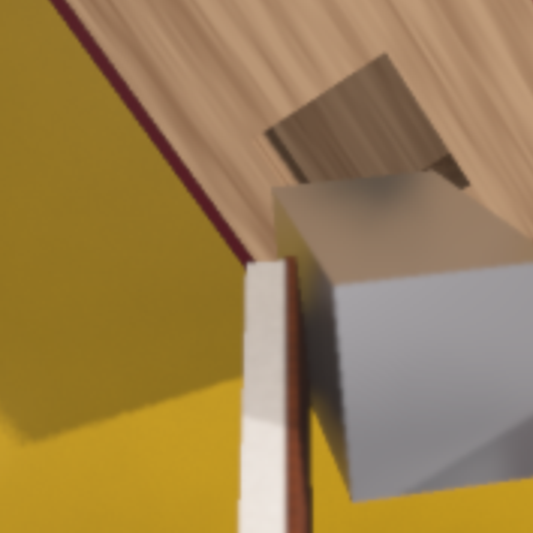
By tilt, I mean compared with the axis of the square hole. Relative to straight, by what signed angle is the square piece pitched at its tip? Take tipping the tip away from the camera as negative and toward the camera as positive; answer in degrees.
-6°
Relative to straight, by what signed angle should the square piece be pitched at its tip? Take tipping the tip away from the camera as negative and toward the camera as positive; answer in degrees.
+6°
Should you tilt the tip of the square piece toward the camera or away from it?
toward
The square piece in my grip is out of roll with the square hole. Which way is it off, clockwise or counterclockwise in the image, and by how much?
Clockwise, by 29°.
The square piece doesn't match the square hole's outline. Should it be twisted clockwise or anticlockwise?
anticlockwise
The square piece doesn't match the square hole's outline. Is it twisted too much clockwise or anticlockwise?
clockwise
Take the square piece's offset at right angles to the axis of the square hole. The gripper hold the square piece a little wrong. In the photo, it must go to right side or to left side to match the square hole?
Right side
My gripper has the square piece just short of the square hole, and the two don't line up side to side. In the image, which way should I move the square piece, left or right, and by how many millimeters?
Right, 1 mm
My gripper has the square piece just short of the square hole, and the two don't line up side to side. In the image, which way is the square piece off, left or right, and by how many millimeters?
Left, 1 mm
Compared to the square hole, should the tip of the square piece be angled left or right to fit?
Right.
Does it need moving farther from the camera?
No.
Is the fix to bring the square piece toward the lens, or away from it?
Toward the lens, 4 mm.
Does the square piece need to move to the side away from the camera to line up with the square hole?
No
